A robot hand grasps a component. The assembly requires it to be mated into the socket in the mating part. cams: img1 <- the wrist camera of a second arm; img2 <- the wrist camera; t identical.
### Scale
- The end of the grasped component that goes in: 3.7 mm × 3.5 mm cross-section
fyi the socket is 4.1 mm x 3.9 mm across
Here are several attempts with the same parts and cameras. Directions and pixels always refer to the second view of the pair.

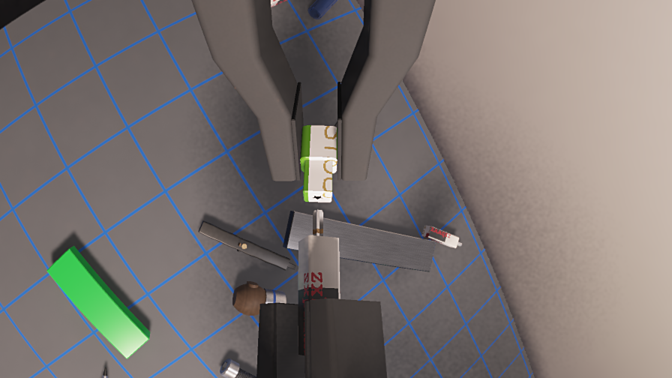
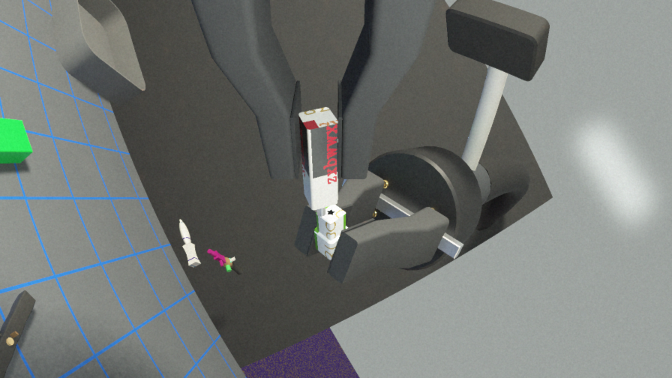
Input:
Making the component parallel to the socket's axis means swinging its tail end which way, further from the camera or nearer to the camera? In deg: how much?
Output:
Further, 1°
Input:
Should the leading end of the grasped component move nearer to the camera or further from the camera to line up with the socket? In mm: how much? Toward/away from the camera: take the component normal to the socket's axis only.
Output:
Further, 3.9 mm
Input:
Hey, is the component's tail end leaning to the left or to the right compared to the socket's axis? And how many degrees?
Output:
Right, 1°
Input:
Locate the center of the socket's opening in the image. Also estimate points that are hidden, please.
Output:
[330, 212]

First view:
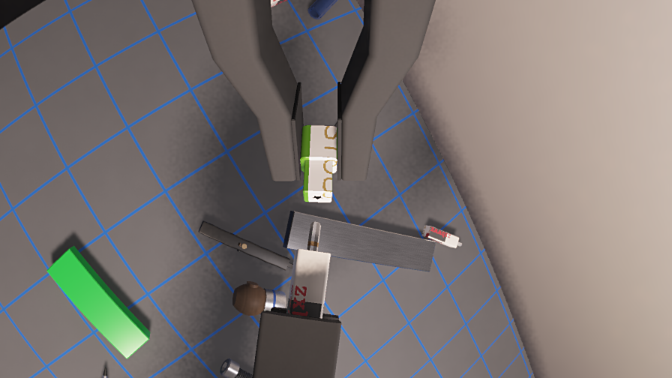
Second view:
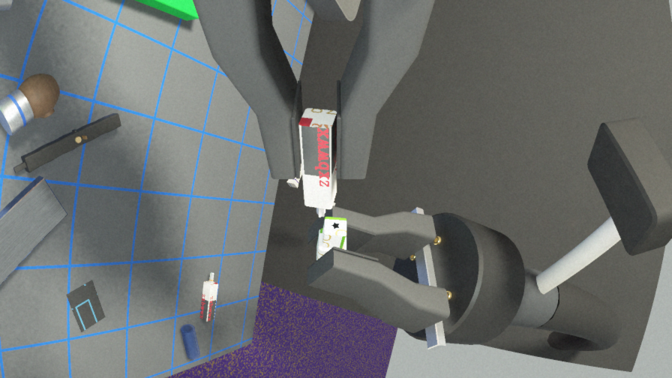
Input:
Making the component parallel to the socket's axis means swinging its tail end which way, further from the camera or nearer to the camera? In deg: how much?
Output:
Nearer, 5°
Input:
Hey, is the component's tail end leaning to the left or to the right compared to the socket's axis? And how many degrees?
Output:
Left, 8°
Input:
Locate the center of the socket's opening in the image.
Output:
[335, 225]

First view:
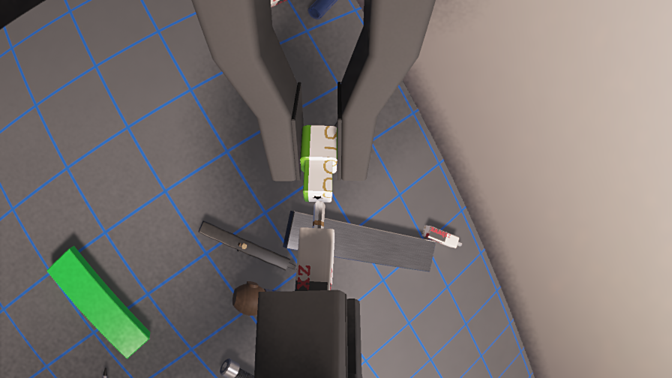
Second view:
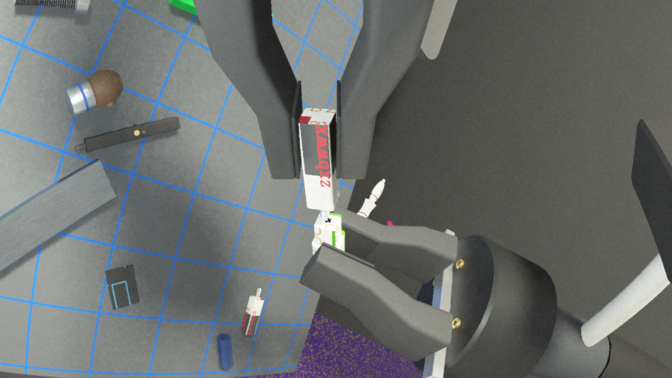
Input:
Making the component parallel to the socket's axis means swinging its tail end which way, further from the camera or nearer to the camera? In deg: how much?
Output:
Nearer, 3°
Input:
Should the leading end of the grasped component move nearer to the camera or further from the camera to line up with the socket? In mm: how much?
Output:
Further, 0.4 mm
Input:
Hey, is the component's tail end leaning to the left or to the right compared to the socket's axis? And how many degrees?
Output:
Left, 1°
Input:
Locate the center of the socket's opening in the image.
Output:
[327, 220]

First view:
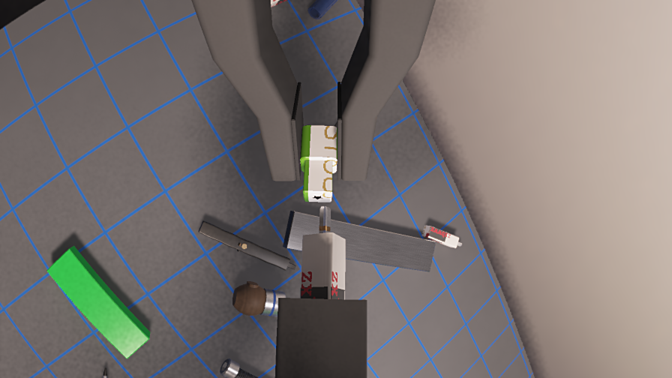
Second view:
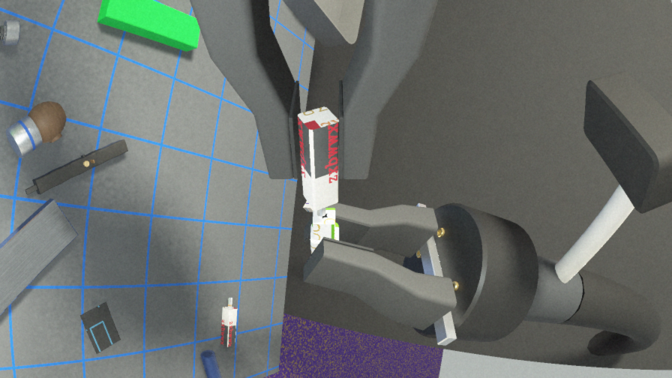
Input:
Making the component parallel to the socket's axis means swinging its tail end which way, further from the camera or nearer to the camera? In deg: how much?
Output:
0°
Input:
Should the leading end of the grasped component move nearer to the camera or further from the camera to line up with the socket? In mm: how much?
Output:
Further, 2.5 mm
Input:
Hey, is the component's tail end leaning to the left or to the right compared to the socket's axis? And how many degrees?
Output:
0°
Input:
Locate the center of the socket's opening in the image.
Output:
[324, 215]

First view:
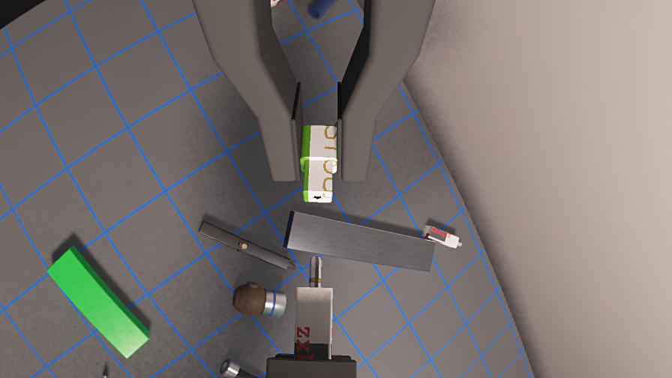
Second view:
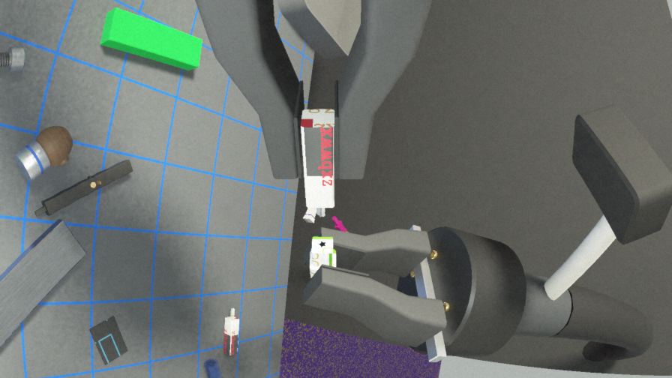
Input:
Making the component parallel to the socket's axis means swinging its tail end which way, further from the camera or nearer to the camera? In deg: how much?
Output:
0°
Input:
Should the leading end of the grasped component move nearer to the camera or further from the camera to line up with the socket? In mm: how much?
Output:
0.0 mm
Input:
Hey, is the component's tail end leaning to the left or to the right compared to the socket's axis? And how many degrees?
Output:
0°
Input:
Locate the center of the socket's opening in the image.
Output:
[322, 244]
